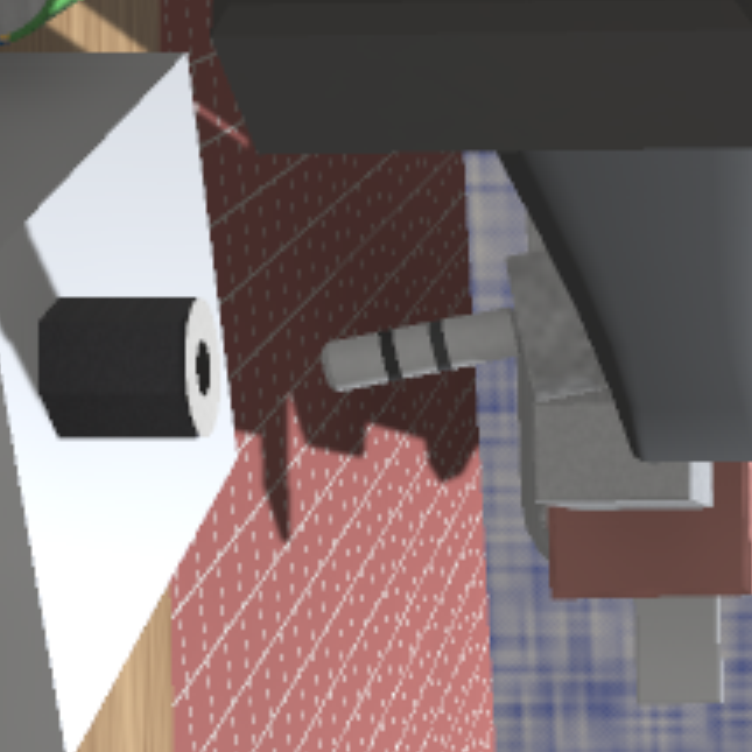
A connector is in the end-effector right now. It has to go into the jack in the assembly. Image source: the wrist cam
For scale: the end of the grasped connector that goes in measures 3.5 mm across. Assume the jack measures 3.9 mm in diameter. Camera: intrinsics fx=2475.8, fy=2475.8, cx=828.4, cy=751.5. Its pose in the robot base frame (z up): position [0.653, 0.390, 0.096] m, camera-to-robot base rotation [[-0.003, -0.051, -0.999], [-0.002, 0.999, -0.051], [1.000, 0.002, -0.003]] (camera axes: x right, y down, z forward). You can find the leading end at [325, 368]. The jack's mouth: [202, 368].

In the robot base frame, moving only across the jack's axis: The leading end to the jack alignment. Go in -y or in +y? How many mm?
0.5 mm +y
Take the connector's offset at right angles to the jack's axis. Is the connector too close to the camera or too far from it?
Too far
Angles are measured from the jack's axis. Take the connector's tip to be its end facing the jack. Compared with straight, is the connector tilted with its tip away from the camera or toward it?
It's tilted with its tip toward the camera.
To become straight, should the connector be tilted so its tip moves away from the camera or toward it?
It should be tilted so its tip moves away from the camera.
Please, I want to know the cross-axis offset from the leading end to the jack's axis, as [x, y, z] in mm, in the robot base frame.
[2.7, 0.5, 0.0]
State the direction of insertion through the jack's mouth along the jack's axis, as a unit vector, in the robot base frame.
[0.00, 0.00, -1.00]
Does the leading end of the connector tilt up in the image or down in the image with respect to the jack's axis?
Down
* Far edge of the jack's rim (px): [209, 368]
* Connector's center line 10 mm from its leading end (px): [465, 340]
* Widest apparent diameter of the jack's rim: 56 px
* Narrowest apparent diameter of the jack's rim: 14 px
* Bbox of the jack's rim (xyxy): [195, 340, 209, 396]
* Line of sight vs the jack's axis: 75.8°
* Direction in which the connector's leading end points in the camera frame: [-0.98, 0.20, -0.06]
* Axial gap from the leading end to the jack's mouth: 8.0 mm
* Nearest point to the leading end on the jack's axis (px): [317, 368]
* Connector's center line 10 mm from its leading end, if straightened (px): [467, 368]
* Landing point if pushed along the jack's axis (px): [212, 368]
